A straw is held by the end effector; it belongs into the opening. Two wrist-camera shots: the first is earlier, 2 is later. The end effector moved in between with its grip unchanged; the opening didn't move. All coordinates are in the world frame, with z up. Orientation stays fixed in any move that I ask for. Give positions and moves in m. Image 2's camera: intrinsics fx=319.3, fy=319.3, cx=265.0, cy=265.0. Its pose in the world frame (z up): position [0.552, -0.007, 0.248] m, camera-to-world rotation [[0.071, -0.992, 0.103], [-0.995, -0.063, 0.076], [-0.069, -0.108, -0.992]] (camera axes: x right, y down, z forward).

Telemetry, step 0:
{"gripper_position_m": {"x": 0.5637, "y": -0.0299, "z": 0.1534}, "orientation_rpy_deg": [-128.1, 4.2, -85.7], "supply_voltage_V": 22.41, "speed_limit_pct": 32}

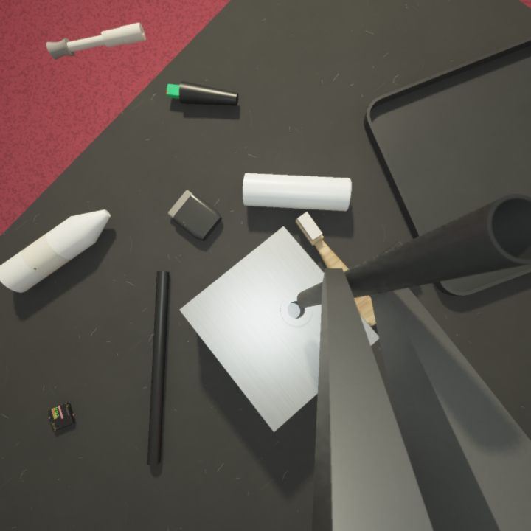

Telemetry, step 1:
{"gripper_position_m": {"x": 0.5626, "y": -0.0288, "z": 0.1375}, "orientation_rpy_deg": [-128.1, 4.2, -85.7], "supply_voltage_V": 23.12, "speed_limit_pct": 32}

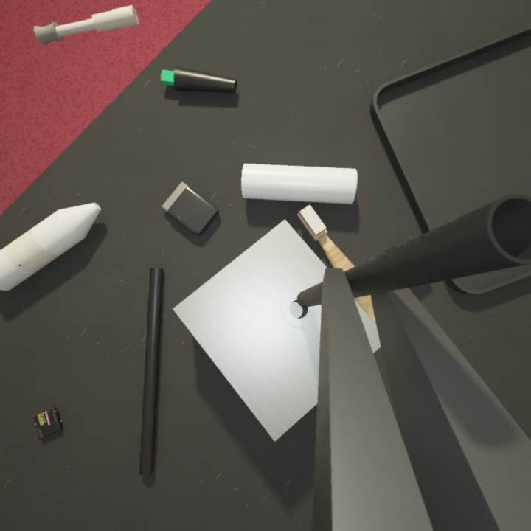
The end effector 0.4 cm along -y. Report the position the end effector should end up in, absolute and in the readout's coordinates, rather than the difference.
{"x": 0.5626, "y": -0.0328, "z": 0.1375}
